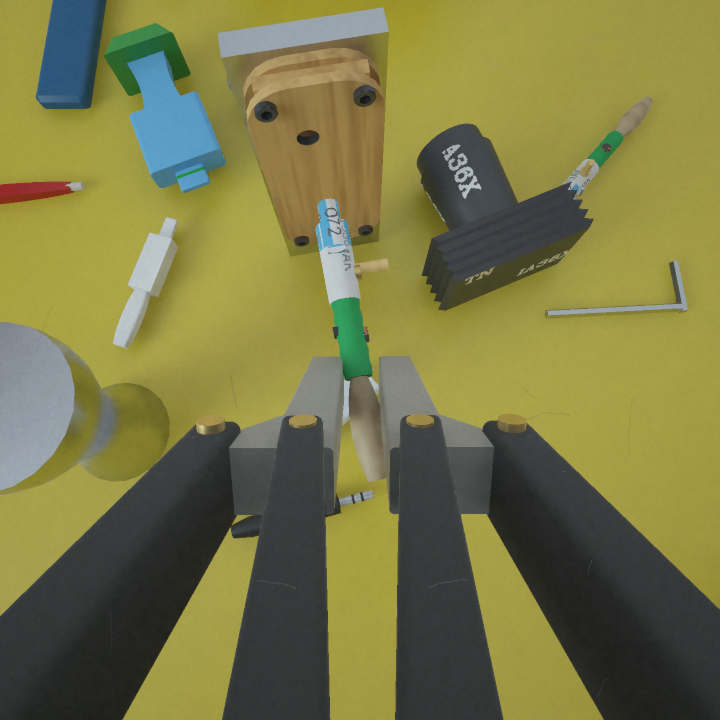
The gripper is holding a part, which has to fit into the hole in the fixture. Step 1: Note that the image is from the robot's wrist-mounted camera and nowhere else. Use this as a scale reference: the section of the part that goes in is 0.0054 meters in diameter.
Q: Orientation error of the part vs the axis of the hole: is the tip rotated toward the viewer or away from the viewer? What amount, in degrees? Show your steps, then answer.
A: If it were straight, the part would be seen about 60° from end-on
It's seen about 63° from end-on
Its rear end leans 63 - 60 = 3° away from the viewer, so its tip points toward the viewer
Answer: 3° toward
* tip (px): (327, 203)
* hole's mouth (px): (308, 137)
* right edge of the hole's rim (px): (319, 136)
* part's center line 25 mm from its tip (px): (343, 293)
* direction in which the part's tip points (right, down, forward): [-0.18, -0.97, 0.17]
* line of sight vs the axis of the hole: 53°
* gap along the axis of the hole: 18.8 mm
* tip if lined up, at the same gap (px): (319, 200)
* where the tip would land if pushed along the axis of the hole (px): (316, 141)
